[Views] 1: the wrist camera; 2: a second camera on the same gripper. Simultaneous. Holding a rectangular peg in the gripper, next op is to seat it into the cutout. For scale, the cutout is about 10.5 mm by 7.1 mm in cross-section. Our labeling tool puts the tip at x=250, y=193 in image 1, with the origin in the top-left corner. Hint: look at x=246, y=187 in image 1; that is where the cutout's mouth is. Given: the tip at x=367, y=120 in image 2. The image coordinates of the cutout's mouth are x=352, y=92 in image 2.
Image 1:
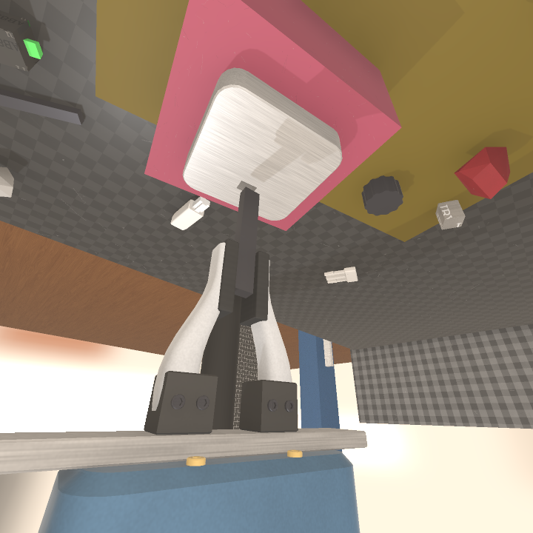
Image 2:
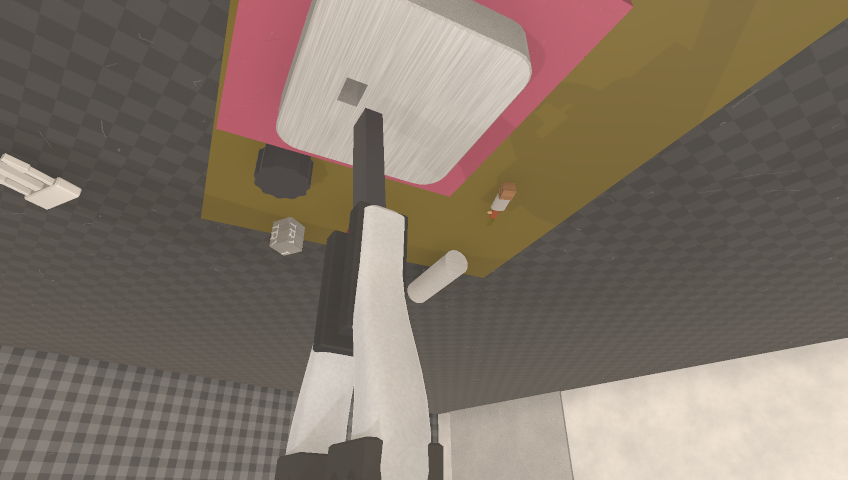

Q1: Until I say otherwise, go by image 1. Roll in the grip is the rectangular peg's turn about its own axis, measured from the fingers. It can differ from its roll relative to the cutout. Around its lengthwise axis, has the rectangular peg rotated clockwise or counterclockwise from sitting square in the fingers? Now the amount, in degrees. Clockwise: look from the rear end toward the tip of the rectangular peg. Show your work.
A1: Across its tip, its midline runs from x=242, y=189 to x=256, y=197
Square in the fingers, that would run from x=242, y=189 to x=256, y=197
So it's rolled about 0°
So: 0 degrees

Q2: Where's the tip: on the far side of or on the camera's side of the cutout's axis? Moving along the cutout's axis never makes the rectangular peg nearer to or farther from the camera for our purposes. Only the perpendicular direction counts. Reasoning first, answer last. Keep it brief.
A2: Image 1: tip at x=250, y=193, cutout at x=246, y=187
Image 2: tip at x=367, y=120, cutout at x=352, y=92
Let g be the gap along the axis, d the offset away from image 1's camera, and s the offset to the right in image 1
s ≈ 2.2 mm
In image 1 it looks 3.0 mm out along the axis: 0.7 g + 0.72 d - 0.01 s = 3.0
In image 2 it looks 5.7 mm across the axis (right is positive): -0.99 d + 0.14 s = 5.7
Solving: g = 9.9 mm, d = -5.4 mm
So: Camera's side

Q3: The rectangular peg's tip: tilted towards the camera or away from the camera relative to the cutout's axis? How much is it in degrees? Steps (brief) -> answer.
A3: If it were straight, the rectangular peg would be seen about 45° from end-on
It's seen about 42° from end-on
Its rear end leans 45 - 42 = 3° towards the camera, so its tip points away from the camera
So: 3 degrees away

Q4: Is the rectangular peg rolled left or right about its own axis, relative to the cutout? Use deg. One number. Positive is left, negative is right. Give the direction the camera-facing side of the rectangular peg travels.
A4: -4

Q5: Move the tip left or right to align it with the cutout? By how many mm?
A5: 2.2 mm left
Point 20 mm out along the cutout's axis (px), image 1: x=244, y=213
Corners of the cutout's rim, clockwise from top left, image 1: x=241, y=180, x=257, y=187, x=251, y=194, x=236, y=188
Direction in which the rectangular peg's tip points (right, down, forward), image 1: [0.03, -0.83, 0.56]
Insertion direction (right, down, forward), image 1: [0.03, -0.86, 0.51]
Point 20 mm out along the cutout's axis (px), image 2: x=347, y=139
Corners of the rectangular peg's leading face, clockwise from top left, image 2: x=365, y=107, x=382, y=113, x=369, y=132, x=353, y=126
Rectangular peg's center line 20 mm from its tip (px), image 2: x=368, y=169
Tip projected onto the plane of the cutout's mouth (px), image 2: x=369, y=98
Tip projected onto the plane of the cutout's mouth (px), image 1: x=251, y=181
